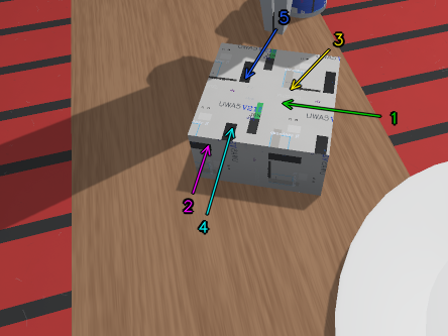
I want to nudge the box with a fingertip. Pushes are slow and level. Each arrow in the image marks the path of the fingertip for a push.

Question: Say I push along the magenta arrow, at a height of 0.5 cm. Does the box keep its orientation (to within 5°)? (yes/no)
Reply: no
